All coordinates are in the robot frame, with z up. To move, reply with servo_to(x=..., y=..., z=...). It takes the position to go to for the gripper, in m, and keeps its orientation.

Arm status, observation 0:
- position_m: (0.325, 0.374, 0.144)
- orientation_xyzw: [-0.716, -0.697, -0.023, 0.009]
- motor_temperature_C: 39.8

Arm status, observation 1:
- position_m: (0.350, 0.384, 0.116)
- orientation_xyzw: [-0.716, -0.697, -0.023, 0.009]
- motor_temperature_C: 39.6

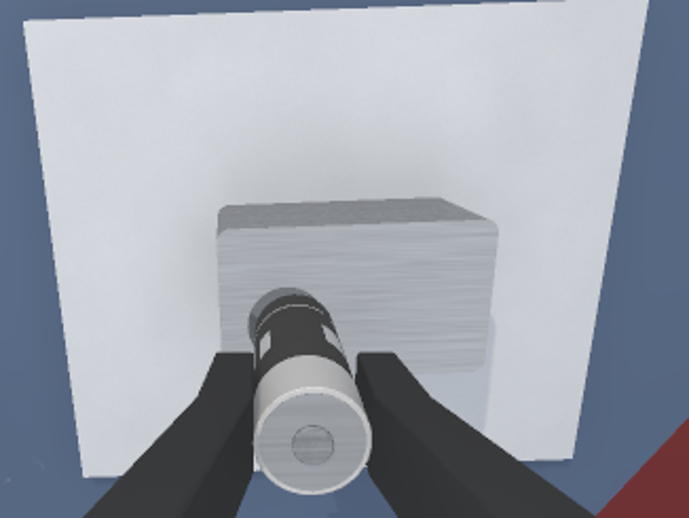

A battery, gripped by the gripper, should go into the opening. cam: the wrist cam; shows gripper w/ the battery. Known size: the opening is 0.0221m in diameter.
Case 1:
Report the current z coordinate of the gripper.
0.116 m
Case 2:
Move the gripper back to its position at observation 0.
servo_to(x=0.325, y=0.374, z=0.144)
